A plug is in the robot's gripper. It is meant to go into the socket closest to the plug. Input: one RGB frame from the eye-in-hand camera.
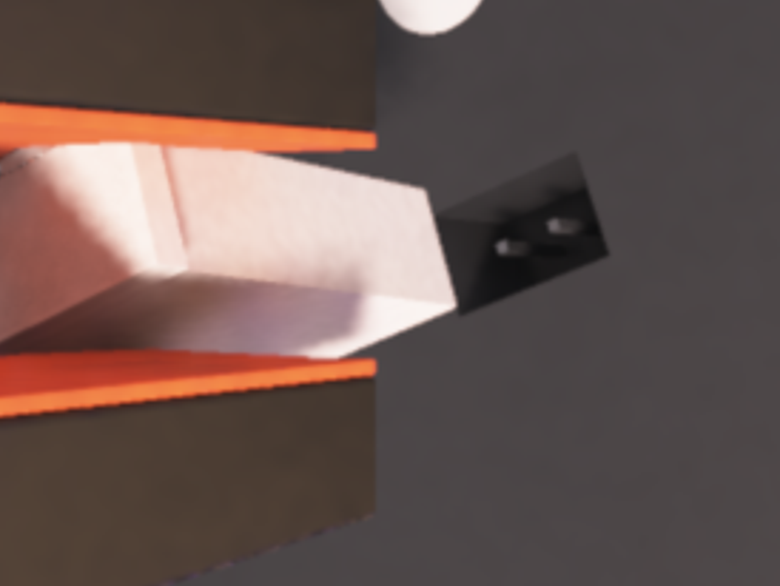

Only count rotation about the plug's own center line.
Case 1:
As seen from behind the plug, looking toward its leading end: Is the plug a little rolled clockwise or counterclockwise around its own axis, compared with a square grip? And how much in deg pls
22° counterclockwise
